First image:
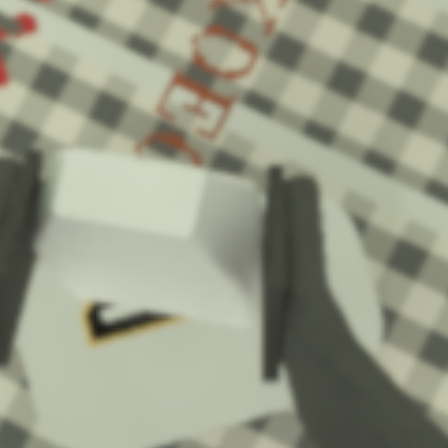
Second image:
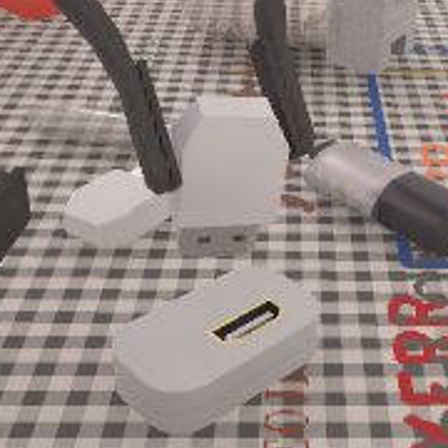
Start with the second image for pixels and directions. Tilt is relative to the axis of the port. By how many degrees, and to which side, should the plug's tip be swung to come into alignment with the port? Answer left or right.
7 degrees, right
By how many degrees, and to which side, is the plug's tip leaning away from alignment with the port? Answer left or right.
7 degrees, left
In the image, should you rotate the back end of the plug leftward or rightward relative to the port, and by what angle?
Leftward, 7°
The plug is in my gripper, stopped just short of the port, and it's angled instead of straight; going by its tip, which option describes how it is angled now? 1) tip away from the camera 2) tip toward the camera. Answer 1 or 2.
1
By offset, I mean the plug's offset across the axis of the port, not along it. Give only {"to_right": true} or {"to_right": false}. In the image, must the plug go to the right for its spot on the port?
{"to_right": true}
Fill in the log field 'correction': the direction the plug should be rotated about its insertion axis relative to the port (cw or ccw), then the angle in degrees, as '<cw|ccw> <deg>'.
ccw 28
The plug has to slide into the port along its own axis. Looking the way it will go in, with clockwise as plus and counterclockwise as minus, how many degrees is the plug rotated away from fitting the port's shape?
+28°
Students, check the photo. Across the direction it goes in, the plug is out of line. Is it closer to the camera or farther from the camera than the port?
Closer
